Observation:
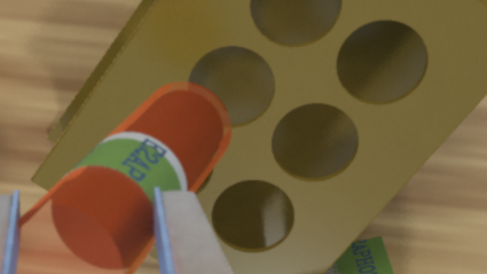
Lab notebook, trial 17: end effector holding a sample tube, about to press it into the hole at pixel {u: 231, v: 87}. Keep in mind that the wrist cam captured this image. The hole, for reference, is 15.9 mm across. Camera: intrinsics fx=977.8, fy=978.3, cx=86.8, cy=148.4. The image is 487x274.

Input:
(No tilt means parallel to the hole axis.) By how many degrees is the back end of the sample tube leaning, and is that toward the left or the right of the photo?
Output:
17°, toward the left.
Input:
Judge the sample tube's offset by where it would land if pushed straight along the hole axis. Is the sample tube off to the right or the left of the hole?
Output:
It's off to the left.
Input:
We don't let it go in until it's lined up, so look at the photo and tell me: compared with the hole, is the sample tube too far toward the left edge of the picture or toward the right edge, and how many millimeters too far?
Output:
Toward the left edge, 7.3 mm
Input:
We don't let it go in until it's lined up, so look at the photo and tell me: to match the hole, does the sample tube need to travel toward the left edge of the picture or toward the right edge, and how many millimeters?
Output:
Toward the right edge, 7.3 mm
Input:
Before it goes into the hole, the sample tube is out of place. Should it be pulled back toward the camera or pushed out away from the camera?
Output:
Pushed out
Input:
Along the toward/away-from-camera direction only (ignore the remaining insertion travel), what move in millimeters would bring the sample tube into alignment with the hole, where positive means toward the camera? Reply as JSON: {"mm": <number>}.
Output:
{"mm": -2.3}
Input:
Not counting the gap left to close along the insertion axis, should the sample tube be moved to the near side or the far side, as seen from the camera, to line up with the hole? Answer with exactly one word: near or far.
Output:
far
